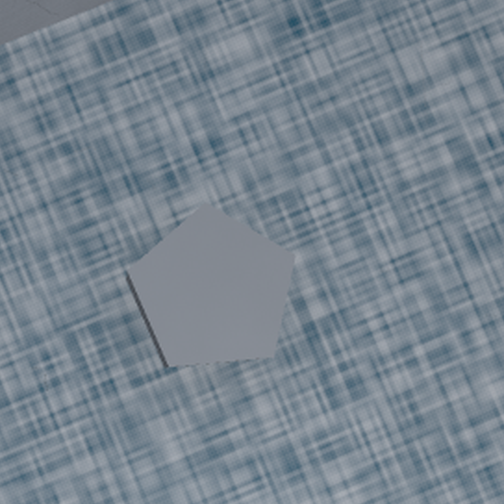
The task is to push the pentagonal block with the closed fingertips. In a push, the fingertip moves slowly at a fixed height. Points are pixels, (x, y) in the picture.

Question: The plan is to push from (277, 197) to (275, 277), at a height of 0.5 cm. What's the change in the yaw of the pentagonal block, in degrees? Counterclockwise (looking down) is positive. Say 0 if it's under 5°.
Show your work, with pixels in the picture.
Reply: In the picture, it goes mostly down.
The center of mass is at (209, 294).
The push's line passes right of the center of mass.
Pushing down, right of the center of mass, turns it clockwise.
Answer: -33
